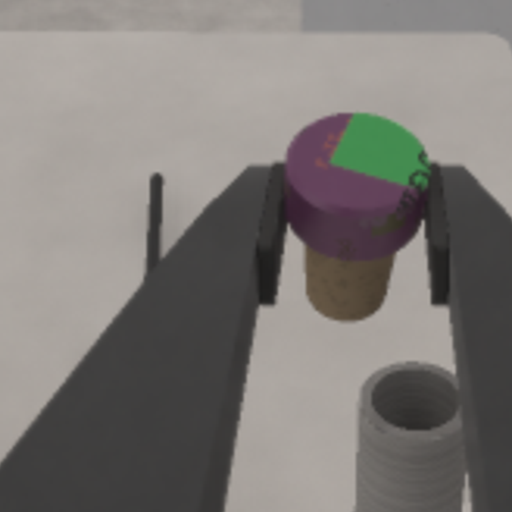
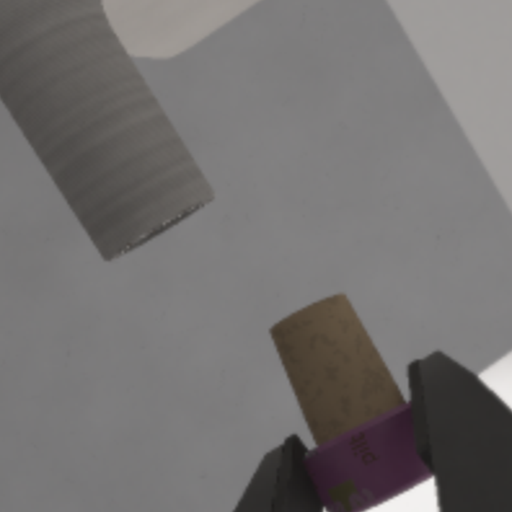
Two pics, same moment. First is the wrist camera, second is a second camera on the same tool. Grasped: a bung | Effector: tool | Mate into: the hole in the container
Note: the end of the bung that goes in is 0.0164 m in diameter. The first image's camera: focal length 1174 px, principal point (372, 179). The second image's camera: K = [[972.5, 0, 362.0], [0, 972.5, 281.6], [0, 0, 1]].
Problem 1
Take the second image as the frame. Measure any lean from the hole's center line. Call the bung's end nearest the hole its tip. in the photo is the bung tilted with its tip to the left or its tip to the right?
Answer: right
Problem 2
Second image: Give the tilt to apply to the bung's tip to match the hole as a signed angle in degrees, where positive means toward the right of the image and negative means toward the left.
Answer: -6°
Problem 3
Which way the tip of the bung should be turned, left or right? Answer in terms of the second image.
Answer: It should be turned to the left.
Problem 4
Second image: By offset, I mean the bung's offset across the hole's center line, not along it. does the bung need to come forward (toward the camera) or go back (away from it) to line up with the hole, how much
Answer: back, 3 mm
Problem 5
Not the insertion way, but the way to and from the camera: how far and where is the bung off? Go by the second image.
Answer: 3 mm too close to the camera
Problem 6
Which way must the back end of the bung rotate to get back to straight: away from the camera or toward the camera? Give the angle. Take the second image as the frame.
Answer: Away from the camera, 13°
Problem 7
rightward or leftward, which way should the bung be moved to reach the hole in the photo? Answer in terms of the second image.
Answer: leftward
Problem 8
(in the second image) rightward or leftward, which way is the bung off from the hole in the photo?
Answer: rightward
